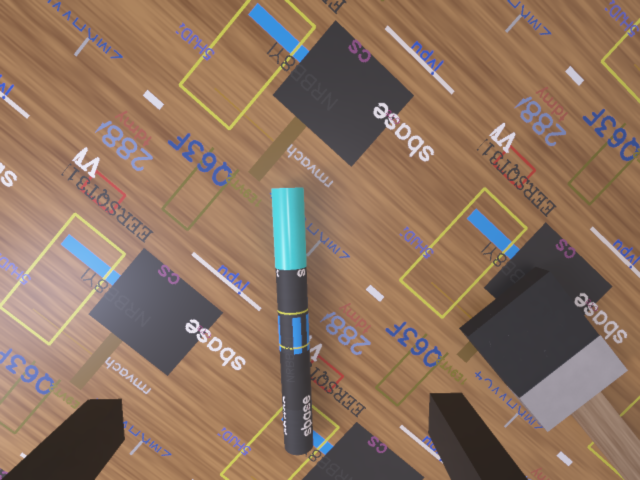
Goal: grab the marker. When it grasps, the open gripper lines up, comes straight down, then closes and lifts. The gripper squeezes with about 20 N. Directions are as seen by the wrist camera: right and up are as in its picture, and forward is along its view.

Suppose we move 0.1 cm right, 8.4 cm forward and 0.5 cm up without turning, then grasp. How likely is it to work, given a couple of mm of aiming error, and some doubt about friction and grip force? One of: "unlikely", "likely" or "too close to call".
too close to call

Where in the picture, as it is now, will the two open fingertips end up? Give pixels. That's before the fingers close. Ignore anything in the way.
[213, 329] and [382, 327]

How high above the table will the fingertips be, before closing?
1.0 cm

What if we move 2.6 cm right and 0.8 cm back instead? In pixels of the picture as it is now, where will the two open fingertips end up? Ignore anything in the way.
[207, 430] and [531, 424]
